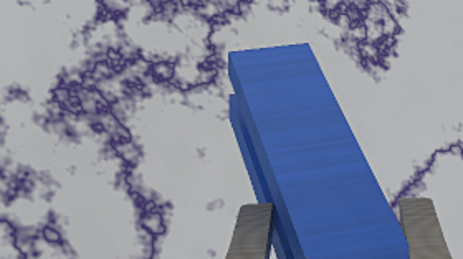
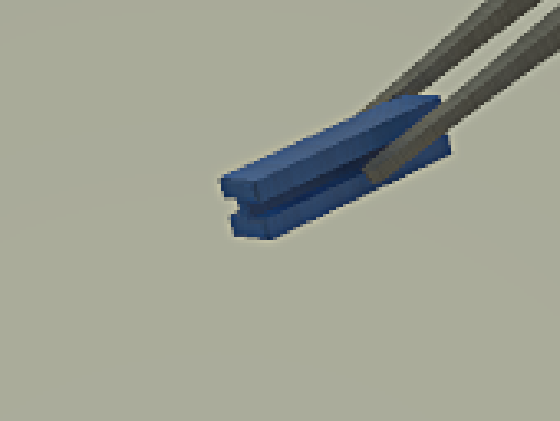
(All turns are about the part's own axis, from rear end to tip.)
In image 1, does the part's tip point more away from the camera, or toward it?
away
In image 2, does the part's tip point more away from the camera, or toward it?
toward
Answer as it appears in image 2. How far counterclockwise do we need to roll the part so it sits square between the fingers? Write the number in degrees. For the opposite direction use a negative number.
-6
